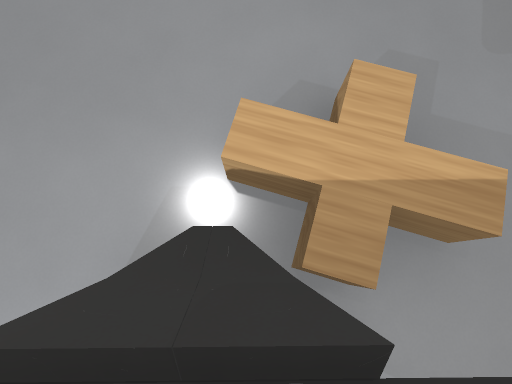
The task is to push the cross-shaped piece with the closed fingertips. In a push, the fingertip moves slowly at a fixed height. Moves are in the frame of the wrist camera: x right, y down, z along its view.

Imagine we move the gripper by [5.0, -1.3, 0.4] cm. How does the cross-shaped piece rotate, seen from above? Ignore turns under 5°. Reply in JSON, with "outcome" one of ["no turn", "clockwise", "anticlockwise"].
{"outcome": "anticlockwise"}

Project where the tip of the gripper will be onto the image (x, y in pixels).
[379, 199]

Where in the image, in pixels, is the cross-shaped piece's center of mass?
[351, 175]

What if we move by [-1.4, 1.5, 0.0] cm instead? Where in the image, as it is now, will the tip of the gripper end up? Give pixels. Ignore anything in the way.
[168, 292]

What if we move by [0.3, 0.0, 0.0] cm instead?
[224, 243]

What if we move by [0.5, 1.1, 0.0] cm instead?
[230, 281]
